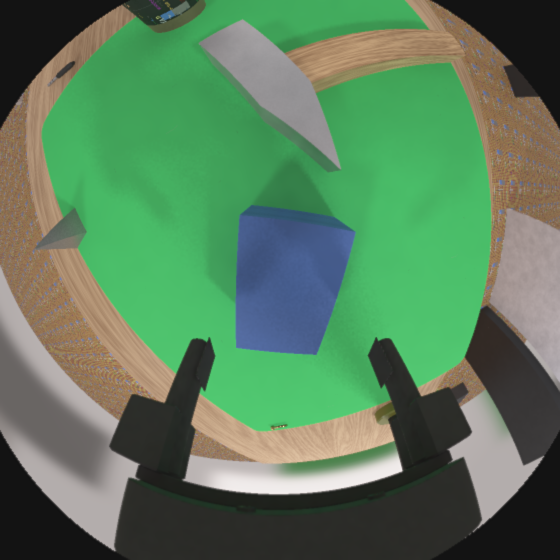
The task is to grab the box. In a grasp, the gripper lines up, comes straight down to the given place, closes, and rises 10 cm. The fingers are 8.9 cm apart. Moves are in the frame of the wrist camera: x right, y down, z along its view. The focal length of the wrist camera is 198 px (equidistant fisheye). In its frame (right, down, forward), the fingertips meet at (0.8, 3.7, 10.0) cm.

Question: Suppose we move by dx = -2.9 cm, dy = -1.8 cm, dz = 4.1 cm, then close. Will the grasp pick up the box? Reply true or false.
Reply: false
